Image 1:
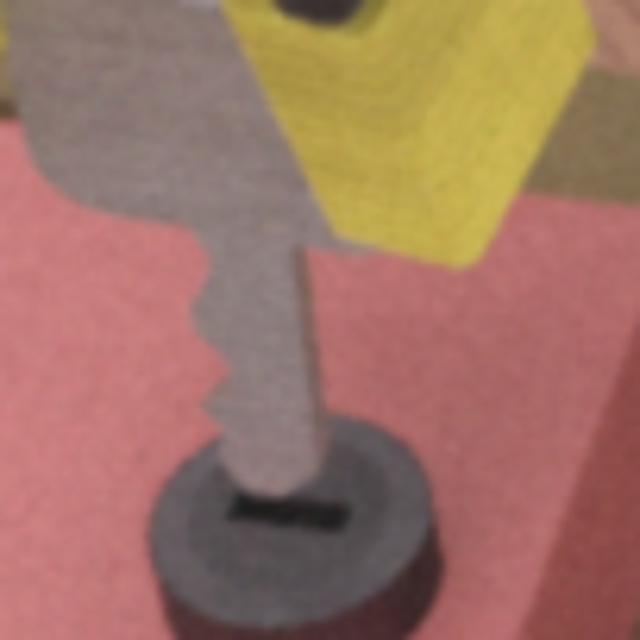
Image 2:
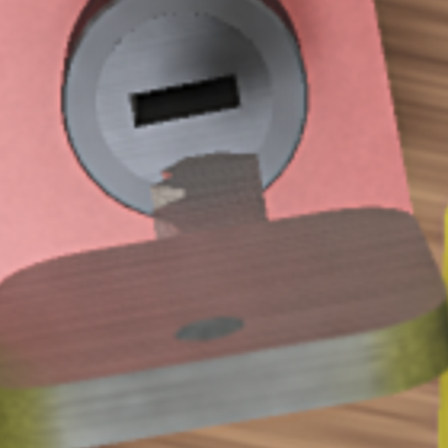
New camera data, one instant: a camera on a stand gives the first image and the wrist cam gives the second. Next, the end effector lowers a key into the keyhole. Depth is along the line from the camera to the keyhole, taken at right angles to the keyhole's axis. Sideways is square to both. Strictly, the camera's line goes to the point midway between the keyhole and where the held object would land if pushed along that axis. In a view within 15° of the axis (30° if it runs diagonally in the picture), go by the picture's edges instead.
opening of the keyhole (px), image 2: (185, 100)
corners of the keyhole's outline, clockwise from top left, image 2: (128, 94), (235, 73), (241, 107), (134, 127)
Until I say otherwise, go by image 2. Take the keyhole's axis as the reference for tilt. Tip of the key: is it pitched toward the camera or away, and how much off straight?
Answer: Away, 6°
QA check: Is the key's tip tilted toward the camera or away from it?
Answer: The tip is tilted 6° away from the camera.
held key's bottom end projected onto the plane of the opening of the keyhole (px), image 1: (285, 549)
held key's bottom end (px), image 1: (270, 481)
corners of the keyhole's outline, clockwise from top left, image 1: (237, 489), (354, 505), (342, 535), (223, 519)
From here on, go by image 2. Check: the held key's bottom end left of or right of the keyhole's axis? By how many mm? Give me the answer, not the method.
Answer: right, 1 mm
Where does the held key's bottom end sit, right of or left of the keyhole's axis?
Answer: right
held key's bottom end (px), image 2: (204, 170)
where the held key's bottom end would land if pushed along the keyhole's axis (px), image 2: (202, 138)
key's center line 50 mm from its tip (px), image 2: (215, 377)
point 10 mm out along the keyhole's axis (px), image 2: (187, 140)
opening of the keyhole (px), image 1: (289, 512)
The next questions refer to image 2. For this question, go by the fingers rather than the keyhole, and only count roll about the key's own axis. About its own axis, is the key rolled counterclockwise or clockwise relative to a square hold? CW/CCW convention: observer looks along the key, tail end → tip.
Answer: counterclockwise
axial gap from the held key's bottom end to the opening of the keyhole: 8 mm
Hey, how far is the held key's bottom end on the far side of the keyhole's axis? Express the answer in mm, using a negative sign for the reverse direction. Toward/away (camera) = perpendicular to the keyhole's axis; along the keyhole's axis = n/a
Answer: 3
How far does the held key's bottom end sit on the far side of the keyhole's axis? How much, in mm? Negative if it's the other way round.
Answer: 3
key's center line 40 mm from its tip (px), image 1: (215, 52)
